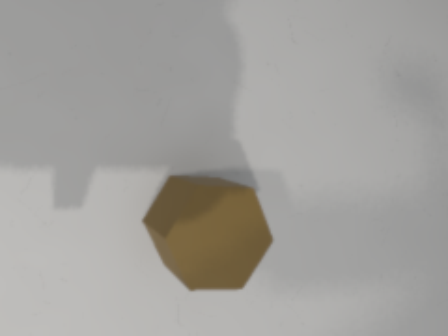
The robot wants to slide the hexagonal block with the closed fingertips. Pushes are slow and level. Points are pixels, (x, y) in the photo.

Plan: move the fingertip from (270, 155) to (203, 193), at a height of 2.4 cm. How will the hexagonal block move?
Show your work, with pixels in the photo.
In the photo, it goes mostly left.
The center of mass is at (205, 229).
The push's line passes above the center of mass.
Pushing left, above the center of mass, turns it counterclockwise.
Answer: It slides, and turns counterclockwise by about 30° (seen from above).
